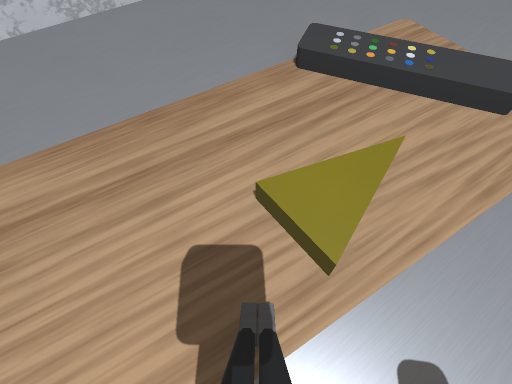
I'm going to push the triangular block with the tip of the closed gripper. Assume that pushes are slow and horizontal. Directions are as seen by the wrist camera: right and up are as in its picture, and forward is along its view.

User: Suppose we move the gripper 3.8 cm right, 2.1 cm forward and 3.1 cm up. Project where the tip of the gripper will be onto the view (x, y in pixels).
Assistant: (324, 240)

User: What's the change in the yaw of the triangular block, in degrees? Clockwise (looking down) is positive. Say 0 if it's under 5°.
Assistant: -11
